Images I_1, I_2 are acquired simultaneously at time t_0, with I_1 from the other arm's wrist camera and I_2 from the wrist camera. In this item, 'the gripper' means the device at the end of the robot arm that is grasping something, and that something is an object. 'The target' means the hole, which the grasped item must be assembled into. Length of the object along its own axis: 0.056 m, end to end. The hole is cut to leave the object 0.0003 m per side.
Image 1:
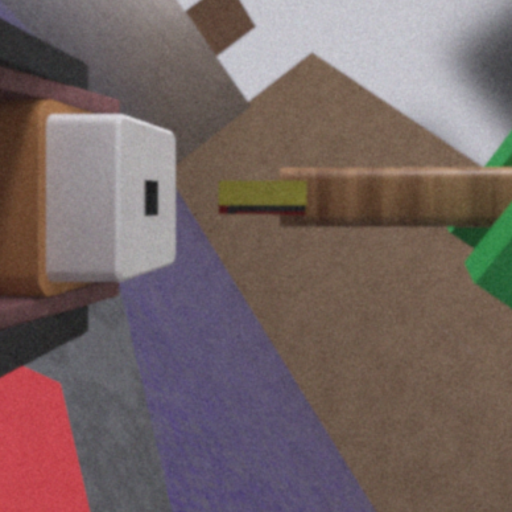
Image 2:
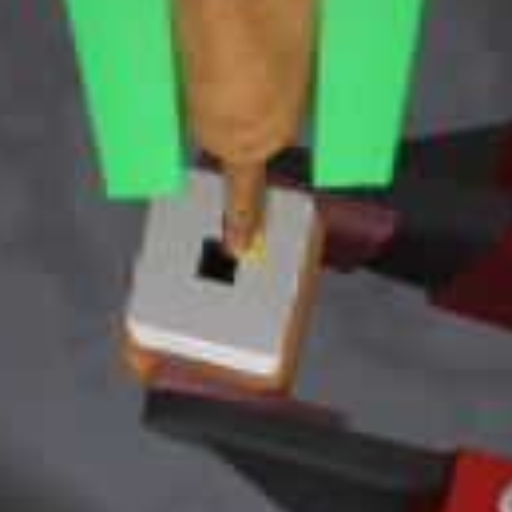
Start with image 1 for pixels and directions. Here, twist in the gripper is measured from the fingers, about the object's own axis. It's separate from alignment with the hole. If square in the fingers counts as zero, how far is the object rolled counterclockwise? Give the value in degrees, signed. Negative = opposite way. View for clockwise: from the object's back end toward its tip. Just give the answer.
-14.8
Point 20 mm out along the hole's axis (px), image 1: [319, 198]
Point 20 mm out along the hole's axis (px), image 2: [212, 192]
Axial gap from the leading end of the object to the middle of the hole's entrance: 9.3 mm
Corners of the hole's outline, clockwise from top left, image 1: [144, 179], [158, 180], [158, 215], [144, 216]
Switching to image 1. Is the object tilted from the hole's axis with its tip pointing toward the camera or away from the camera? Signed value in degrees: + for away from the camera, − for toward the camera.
+0.6
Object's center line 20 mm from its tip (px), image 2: [245, 161]
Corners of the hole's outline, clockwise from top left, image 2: [204, 236], [242, 245], [233, 285], [195, 276]
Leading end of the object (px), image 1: [222, 197]
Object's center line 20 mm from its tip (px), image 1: [401, 197]
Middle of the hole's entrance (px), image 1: [151, 198]
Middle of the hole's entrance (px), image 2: [219, 261]
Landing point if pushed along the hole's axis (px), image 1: [141, 197]
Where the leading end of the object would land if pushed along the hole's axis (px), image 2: [246, 268]
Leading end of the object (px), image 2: [245, 240]
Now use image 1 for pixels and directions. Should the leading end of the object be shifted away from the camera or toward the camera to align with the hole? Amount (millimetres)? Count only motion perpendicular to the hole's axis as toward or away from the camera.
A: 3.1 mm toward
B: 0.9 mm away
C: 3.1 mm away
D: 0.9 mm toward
C
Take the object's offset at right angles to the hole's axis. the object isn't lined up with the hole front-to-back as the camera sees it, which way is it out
forward, toward the camera
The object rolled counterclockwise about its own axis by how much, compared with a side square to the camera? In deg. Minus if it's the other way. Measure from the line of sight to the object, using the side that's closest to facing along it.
+0.5
